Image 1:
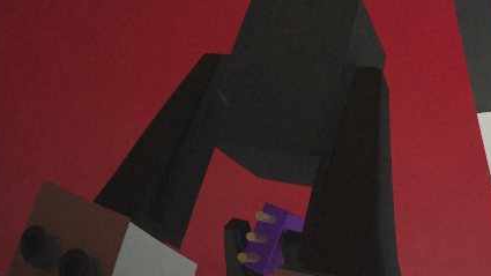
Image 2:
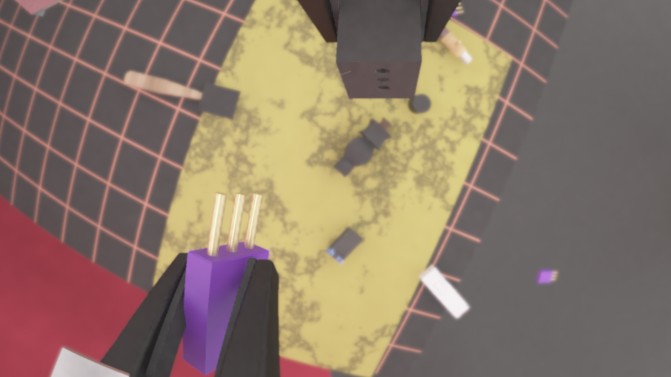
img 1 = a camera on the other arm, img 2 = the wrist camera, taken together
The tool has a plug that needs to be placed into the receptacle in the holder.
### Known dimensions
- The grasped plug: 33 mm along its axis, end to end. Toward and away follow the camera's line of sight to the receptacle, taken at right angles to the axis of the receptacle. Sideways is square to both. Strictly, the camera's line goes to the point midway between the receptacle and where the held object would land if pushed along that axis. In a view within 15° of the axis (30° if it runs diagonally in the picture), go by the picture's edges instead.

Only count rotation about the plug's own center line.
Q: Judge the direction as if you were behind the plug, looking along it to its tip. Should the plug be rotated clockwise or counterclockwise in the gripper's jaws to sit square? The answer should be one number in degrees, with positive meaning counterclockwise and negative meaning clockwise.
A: -16
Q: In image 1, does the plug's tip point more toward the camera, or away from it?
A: toward
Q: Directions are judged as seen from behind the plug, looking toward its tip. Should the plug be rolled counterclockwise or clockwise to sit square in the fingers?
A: clockwise
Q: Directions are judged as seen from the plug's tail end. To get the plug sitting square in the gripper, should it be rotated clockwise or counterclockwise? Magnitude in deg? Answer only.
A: 16° clockwise
